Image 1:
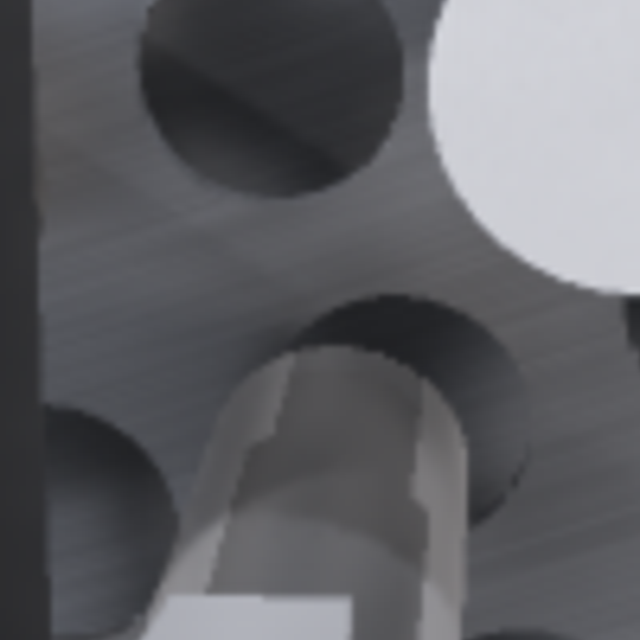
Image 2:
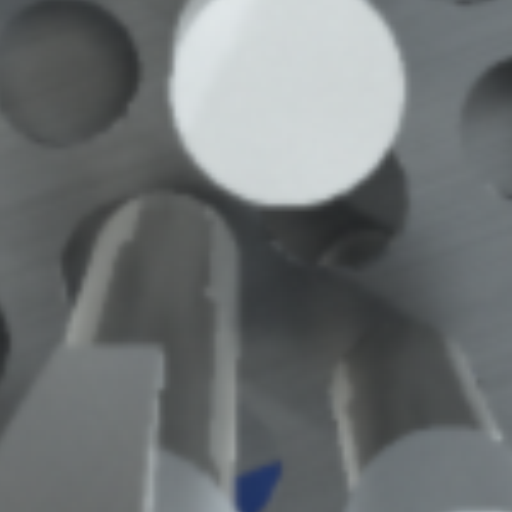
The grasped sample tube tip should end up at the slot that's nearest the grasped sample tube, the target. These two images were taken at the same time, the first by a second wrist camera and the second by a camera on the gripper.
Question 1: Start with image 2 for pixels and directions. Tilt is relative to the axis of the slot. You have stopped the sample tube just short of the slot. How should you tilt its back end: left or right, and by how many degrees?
Right, 2°
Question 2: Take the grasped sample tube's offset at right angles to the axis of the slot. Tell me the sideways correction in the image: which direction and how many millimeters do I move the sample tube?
Left, 3.0 mm
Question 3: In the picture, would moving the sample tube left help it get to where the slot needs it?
Yes
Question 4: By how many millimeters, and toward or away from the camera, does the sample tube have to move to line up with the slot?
2.1 mm away from the camera.
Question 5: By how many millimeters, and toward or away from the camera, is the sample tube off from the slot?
2.1 mm toward the camera.
